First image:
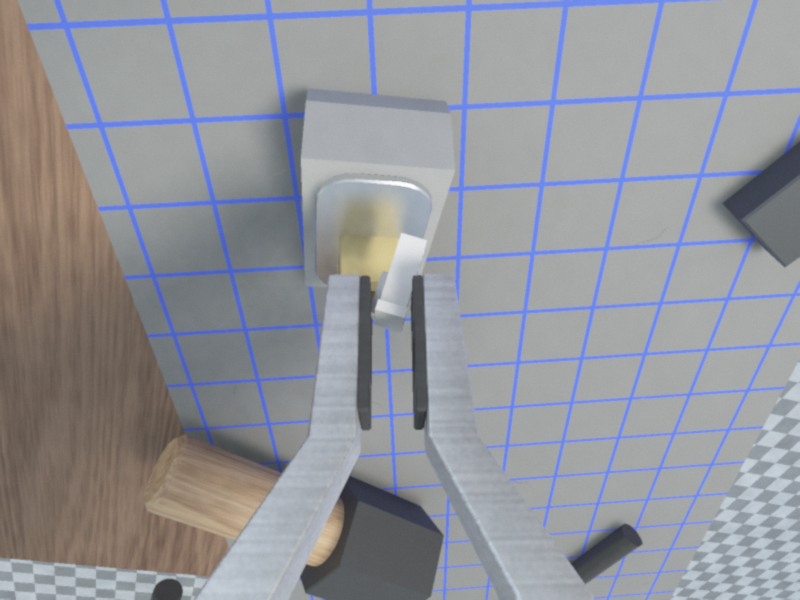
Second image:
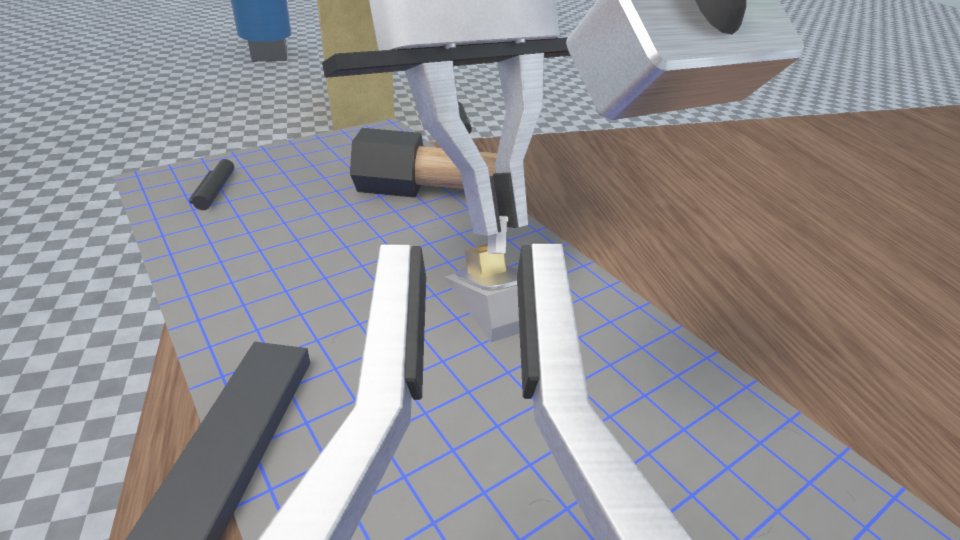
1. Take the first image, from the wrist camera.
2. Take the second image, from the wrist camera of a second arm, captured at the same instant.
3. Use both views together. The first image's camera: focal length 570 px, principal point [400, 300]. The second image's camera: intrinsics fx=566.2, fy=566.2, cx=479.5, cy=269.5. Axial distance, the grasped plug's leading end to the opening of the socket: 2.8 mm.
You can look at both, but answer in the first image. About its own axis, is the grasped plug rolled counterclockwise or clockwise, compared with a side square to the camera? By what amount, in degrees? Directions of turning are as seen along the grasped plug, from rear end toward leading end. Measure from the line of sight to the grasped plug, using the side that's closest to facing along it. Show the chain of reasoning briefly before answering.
Across its leading end, its midline runs from [400, 240] to [425, 247]
Square to the camera, that would run from [400, 240] to [424, 248]
So it's rolled about 2° counterclockwise
=> Counterclockwise, 2°
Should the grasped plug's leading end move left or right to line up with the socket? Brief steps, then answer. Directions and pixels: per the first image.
Leading end at [412, 244], socket at [366, 299]
Gap along the axis ≈ 2.8 mm
Pushed straight in, it lands at [412, 232]
Its miss has a component of 45.9 px right
Scale that way ≈ 4.57 px/mm
Offset = 45.9 / 4.57 = 10.0 mm
=> Left
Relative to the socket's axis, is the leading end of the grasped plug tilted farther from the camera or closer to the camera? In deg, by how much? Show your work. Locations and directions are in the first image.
If it were straight, the grasped plug would be seen about 57° from end-on
It's seen about 64° from end-on
Its rear end leans 64 - 57 = 7° farther from the camera, so its leading end points closer to the camera
=> Closer, 7°
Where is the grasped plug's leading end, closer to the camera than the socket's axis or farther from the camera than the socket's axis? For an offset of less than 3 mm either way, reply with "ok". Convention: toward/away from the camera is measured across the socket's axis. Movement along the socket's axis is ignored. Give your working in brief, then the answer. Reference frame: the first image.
The first image: leading end at [412, 244], socket at [366, 299]
The second image: leading end at [496, 253], socket at [483, 248]
Let g be the gap along the axis, d the offset away from the first image's camera, and s the offset to the right in the first image
s ≈ 10.1 mm
In the first image it looks -10.8 mm out along the axis: 0.89 g + 0.46 d - 0.02 s = -10.8
In the second image it looks 5.5 mm across the axis (right is positive): -0.5 d - 0.87 s = 5.5
Solving: g = 2.9 mm, d = -28.6 mm
=> Closer
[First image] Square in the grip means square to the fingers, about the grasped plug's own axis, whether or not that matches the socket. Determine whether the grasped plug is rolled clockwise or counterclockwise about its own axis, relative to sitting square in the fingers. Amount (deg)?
Clockwise, 4°
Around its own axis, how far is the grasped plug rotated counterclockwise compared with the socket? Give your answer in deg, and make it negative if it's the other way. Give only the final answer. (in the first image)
2
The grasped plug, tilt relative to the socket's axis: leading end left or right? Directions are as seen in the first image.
Right
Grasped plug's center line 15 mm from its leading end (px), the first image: [390, 314]
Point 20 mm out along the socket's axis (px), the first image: [364, 377]
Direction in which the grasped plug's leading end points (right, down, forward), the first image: [0.28, -0.90, 0.34]
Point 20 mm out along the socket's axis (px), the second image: [477, 209]
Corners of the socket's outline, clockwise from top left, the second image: [474, 248], [484, 246], [492, 248], [482, 250]
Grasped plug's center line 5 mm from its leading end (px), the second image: [496, 242]
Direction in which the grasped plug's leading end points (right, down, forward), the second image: [-0.03, 1.00, -0.02]
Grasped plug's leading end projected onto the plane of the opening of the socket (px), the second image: [497, 259]
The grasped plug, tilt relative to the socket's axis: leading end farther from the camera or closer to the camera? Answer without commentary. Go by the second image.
Closer
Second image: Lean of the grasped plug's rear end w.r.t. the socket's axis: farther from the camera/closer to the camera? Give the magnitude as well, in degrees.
Farther, 15°
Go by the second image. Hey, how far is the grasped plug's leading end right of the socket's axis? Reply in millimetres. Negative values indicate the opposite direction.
5.8
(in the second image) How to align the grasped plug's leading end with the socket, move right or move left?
Left
